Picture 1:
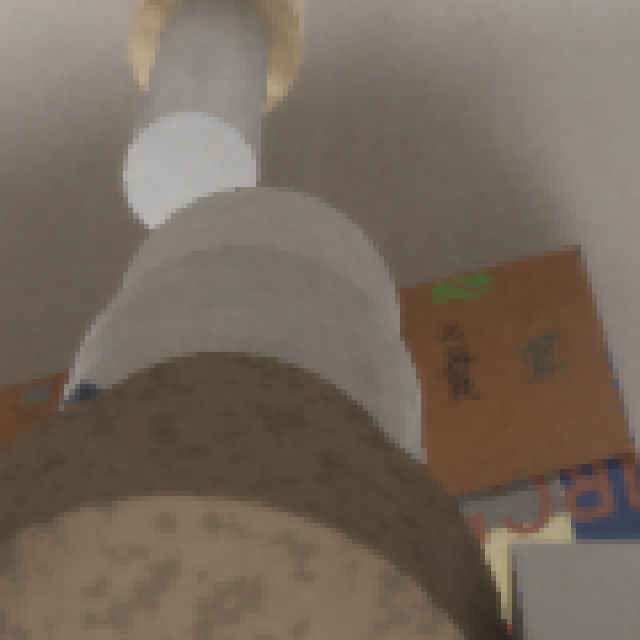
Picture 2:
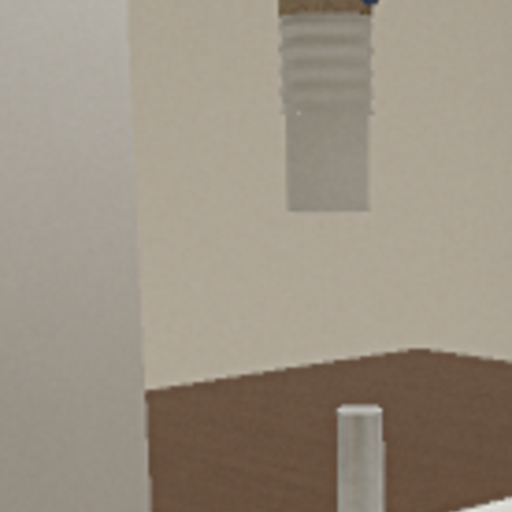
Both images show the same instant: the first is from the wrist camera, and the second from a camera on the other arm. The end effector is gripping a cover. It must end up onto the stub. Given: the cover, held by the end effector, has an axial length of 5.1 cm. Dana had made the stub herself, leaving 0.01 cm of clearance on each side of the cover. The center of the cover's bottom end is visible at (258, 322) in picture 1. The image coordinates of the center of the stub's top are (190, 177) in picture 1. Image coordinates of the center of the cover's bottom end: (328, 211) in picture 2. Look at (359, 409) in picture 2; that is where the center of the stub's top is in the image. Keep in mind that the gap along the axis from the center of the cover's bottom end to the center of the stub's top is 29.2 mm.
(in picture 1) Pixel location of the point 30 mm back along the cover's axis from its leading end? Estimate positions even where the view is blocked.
(223, 558)
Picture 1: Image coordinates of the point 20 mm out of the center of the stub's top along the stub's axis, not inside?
(170, 283)
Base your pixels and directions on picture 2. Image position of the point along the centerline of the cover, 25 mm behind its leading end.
(325, 37)
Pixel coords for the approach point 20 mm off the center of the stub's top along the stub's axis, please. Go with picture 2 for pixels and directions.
(357, 274)
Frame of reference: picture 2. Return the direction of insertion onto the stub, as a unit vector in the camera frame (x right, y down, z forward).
[0.04, 0.96, 0.28]
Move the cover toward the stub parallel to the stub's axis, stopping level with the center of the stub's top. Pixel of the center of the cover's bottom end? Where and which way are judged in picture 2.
(333, 412)
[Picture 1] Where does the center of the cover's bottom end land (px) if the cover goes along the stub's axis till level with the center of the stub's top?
(272, 161)
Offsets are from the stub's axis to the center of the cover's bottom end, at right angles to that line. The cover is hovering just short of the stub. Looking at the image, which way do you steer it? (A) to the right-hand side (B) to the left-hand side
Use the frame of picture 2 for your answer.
A
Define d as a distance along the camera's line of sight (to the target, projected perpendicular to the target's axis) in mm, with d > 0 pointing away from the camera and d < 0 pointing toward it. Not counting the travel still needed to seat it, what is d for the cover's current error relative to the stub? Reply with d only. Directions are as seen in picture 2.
-2
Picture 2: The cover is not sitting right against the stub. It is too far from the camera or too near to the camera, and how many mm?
Too near to the camera, by 2 mm.
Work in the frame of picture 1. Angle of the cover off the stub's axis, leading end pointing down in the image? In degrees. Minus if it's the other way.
1
